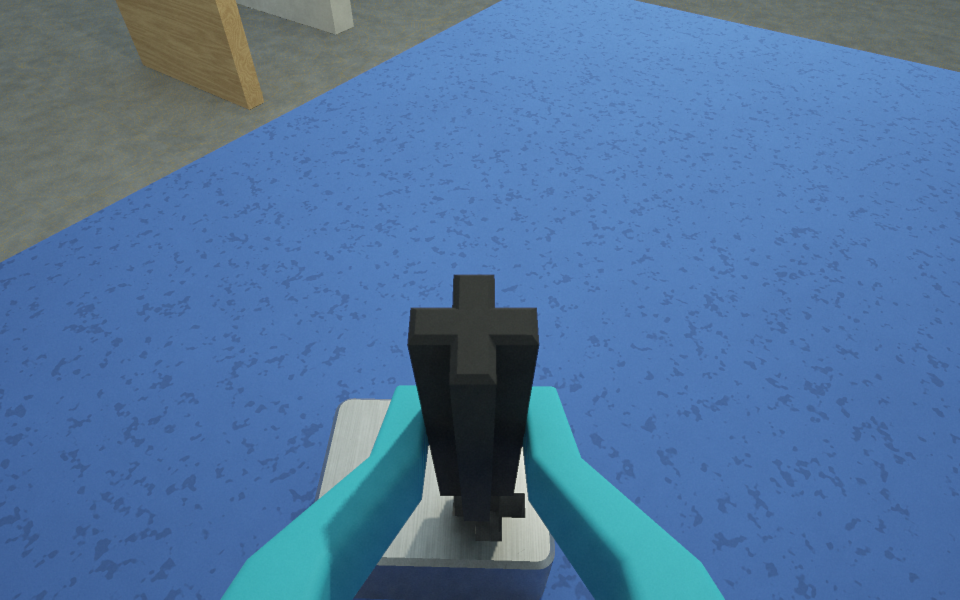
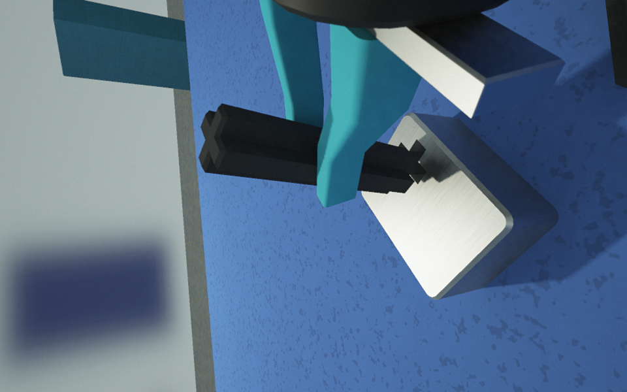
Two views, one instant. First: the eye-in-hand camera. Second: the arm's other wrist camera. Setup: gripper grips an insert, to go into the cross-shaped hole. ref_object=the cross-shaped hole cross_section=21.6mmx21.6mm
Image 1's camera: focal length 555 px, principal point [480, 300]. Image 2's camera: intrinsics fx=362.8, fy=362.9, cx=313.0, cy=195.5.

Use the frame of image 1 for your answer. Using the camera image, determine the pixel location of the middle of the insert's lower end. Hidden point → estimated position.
[477, 484]
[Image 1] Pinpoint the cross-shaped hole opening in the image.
[489, 504]
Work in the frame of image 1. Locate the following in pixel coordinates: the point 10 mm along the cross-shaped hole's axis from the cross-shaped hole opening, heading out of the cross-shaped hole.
[489, 489]
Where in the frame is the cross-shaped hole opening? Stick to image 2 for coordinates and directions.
[409, 162]
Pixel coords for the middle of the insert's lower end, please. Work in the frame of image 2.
[398, 172]
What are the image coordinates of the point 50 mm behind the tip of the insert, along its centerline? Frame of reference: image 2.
[311, 156]
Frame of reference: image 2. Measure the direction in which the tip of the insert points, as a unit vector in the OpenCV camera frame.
[0.79, 0.08, 0.61]
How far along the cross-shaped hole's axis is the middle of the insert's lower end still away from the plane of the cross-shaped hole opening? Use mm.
7.8 mm
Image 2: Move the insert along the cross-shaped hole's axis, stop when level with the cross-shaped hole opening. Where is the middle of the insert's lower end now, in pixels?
[410, 172]
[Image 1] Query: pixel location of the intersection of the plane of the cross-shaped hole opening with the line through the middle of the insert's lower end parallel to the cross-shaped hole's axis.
[476, 496]
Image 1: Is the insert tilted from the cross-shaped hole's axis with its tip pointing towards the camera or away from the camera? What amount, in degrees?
Away, 9 degrees
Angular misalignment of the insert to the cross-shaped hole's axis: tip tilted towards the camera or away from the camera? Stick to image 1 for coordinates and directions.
Away
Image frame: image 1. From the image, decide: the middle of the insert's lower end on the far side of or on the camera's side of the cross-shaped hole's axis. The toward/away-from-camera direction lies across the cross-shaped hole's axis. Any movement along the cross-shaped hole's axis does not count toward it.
Far side
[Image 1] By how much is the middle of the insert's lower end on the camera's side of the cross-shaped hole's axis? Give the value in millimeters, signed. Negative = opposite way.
-2.4
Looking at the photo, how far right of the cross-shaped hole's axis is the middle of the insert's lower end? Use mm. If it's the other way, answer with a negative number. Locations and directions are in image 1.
-3.8
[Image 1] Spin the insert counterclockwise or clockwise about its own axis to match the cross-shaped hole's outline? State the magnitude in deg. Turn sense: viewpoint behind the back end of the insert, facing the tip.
Clockwise, 1 degree
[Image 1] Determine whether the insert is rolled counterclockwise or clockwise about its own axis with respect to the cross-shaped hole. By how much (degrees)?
Counterclockwise, 1 degree
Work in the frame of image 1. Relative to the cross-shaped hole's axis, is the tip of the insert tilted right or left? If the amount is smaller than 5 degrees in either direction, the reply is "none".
none
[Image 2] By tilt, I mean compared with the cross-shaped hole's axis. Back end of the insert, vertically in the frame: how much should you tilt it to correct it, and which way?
7°, down
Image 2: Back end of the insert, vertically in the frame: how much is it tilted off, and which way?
7°, up
